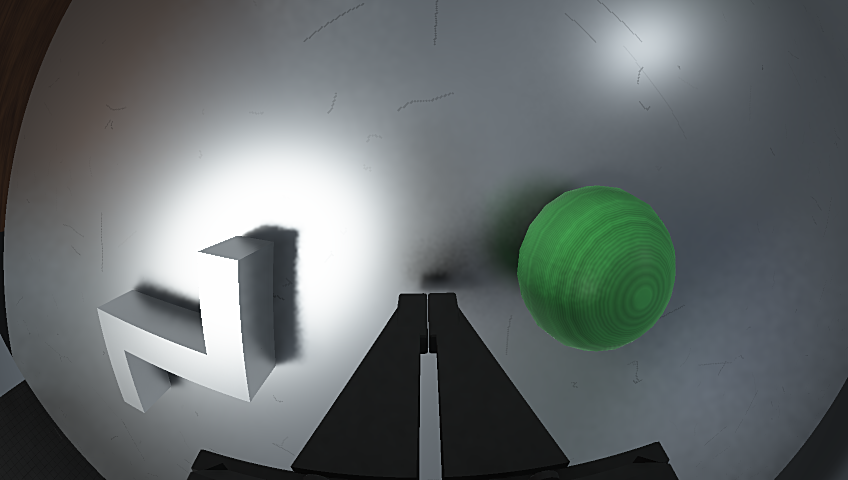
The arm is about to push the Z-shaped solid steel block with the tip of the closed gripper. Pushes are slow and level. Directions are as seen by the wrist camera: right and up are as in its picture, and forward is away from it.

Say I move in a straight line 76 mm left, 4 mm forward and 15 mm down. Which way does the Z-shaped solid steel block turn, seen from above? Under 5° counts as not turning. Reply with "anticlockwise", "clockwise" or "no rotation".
no rotation

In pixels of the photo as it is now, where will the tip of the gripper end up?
[241, 329]

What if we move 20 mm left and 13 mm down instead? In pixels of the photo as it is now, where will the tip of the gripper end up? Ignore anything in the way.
[371, 337]
